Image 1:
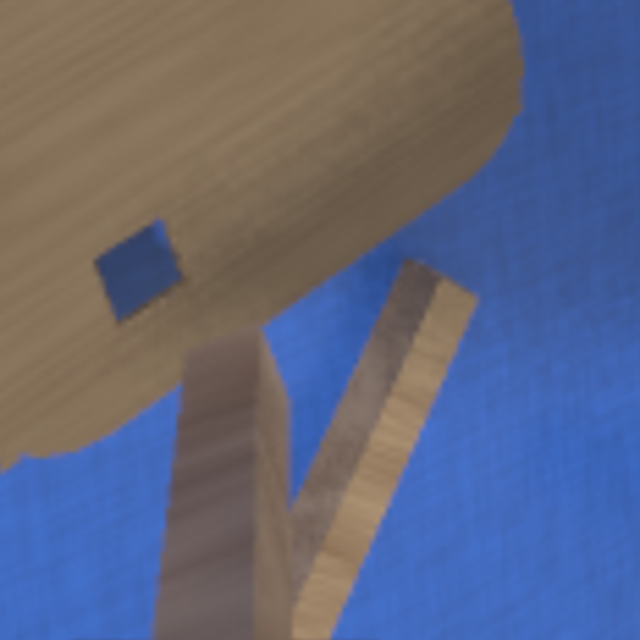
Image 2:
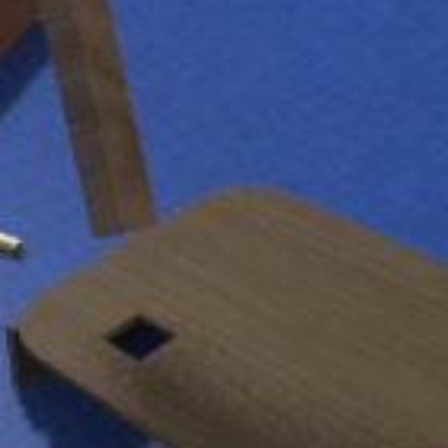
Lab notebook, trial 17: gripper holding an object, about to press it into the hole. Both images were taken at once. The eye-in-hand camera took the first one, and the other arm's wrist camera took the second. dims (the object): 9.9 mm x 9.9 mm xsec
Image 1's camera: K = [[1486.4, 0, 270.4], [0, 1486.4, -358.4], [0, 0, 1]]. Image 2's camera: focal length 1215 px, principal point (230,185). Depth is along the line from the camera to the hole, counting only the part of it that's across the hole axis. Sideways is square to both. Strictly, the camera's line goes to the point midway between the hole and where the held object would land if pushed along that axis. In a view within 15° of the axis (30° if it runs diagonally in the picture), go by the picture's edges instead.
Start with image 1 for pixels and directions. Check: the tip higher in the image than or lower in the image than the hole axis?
Lower
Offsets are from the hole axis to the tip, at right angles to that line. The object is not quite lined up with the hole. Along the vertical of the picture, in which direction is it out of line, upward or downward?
Downward
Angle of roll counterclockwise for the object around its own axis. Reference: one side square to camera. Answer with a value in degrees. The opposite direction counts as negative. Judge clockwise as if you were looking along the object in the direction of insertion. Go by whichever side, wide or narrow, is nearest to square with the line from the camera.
24
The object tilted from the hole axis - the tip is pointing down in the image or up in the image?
Up
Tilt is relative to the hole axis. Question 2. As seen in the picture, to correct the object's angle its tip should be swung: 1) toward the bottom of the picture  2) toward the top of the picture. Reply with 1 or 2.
1
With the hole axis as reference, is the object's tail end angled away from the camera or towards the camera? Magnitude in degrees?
25 deg towards
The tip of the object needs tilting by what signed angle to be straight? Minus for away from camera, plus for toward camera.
+25°
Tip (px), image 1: (236,372)
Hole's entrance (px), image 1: (142,272)
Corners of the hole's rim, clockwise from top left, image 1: (96,260), (164,217), (187,283), (120,328)
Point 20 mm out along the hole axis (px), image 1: (212,334)
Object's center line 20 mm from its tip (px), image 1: (232,459)
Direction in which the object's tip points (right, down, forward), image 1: [0.00, 0.00, 1.00]
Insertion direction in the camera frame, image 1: [-0.53, -0.04, 0.85]
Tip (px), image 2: (125,231)
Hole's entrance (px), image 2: (139,336)
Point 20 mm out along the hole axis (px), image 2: (134,261)
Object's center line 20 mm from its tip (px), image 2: (104,136)
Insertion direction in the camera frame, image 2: [0.01, 0.85, 0.53]
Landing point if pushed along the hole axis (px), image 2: (132,336)
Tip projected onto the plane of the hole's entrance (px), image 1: (138,283)
